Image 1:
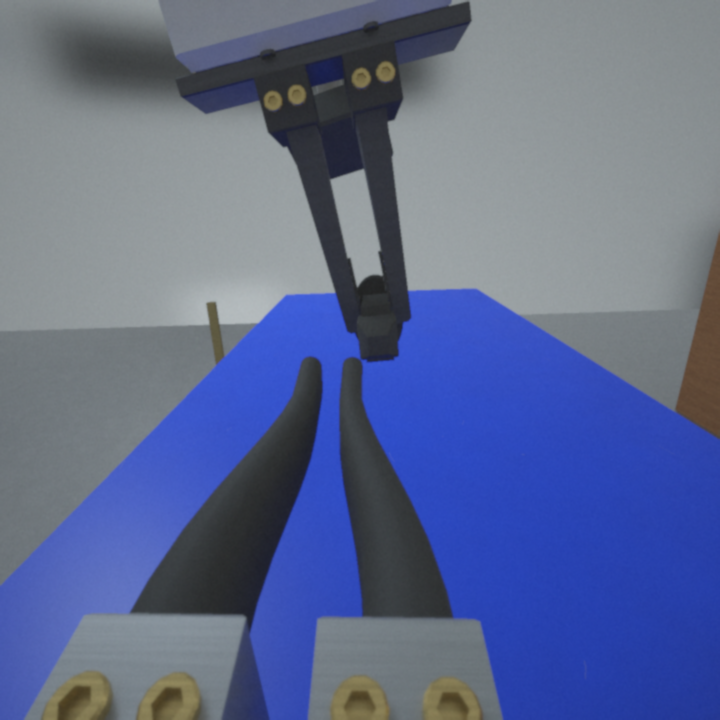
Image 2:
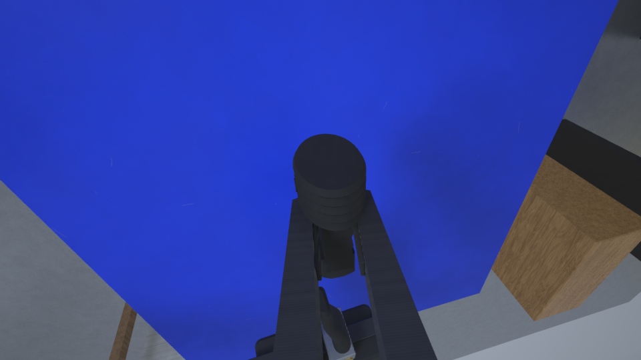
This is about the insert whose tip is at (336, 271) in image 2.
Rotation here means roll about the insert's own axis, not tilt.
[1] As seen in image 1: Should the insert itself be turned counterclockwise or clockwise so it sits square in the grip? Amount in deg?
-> counterclockwise, 7°

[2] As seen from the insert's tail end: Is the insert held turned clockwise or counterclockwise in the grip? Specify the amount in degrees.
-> counterclockwise, 7°

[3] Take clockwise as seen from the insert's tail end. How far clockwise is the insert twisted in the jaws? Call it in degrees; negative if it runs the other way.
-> -7
